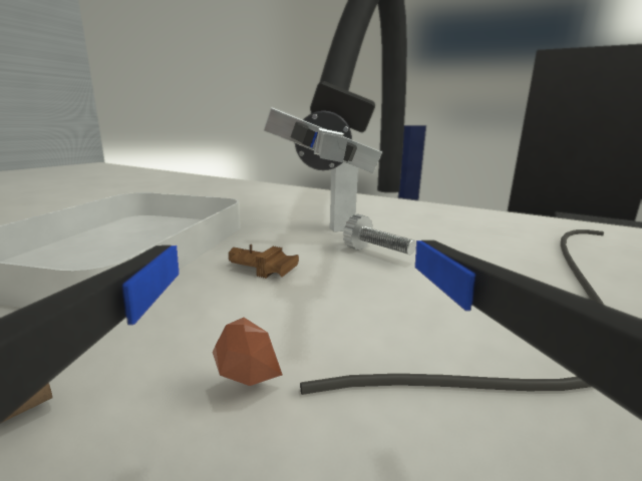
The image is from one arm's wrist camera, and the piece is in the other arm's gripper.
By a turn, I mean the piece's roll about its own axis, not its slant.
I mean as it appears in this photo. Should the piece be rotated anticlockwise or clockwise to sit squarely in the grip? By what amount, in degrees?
clockwise, 10 degrees

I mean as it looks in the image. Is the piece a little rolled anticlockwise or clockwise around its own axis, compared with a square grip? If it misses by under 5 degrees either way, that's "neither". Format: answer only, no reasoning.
anticlockwise
